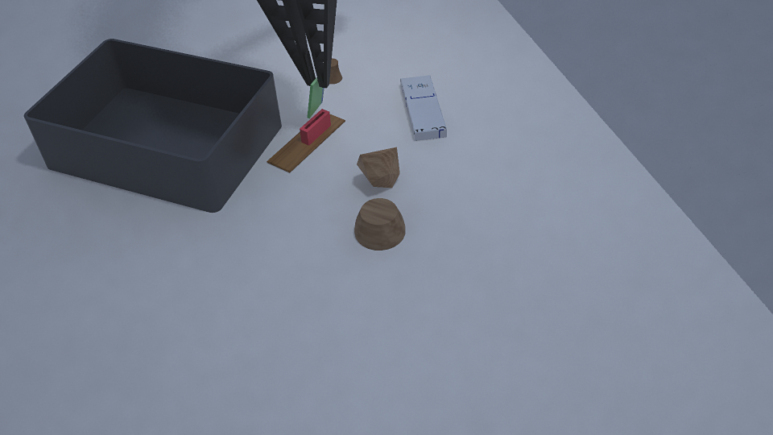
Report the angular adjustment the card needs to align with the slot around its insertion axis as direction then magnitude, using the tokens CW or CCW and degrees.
CW 12
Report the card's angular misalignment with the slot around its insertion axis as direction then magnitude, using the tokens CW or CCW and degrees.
CCW 12
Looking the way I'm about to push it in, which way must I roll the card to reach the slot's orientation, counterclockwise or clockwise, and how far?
Clockwise, 12°.
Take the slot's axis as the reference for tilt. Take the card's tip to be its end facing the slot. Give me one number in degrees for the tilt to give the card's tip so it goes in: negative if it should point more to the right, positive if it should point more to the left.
-10°
